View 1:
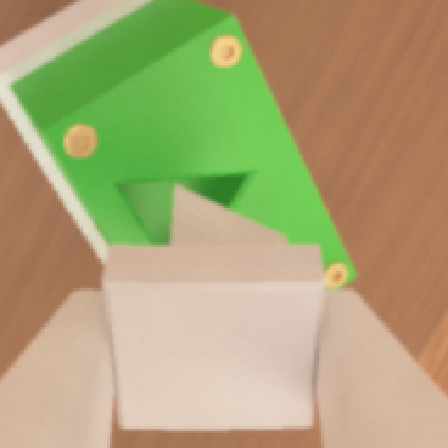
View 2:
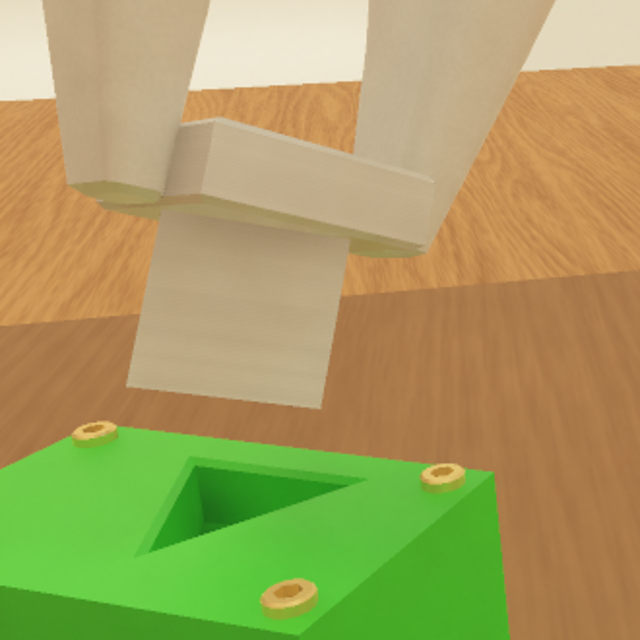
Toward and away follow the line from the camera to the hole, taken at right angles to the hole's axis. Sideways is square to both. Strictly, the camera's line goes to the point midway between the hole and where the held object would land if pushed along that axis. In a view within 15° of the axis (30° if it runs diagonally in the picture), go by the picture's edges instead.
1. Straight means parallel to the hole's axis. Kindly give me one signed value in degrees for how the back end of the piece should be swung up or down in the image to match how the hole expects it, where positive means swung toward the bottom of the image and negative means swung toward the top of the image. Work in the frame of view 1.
-24.8°

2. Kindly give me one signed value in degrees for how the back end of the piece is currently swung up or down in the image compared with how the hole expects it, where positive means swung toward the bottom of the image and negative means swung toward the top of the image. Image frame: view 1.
+24.8°

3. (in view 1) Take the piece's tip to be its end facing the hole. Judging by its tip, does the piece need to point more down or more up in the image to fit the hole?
down

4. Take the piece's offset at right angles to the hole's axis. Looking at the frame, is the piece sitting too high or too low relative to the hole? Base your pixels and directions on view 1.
Too high

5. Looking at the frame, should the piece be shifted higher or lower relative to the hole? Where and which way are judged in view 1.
Lower

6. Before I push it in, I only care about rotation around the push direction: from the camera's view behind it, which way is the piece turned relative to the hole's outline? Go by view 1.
Clockwise

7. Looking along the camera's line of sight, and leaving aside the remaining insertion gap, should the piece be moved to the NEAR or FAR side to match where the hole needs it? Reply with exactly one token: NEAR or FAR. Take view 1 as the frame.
FAR

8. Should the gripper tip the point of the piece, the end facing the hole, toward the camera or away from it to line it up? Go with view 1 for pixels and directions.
Toward the camera
